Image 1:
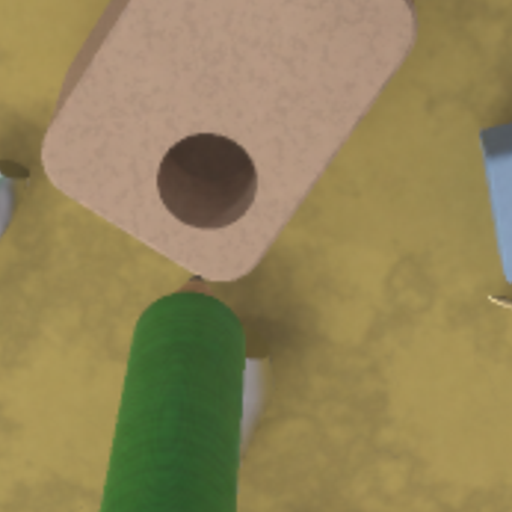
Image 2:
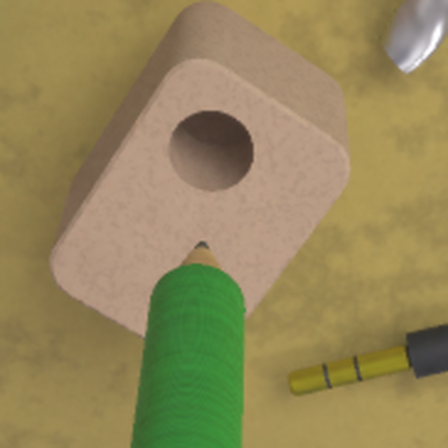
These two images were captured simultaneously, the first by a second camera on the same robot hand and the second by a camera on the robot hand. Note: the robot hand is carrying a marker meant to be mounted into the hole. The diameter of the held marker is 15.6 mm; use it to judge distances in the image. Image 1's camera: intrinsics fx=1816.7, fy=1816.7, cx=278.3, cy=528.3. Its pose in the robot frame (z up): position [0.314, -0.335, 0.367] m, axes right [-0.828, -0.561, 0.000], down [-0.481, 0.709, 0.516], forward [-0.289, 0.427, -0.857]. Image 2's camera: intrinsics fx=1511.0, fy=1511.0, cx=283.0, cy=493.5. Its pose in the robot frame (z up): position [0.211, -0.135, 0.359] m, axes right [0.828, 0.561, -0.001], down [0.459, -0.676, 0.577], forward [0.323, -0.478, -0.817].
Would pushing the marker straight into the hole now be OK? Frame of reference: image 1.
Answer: Yes. It's lined up and straight, so push it straight in.
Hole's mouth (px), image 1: [207, 181]
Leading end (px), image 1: [197, 279]
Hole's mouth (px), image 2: [211, 151]
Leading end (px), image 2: [202, 245]
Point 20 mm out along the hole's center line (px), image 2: [207, 193]
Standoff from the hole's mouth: 41.3 mm
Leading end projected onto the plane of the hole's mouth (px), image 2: [211, 152]
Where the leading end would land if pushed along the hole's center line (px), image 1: [206, 181]
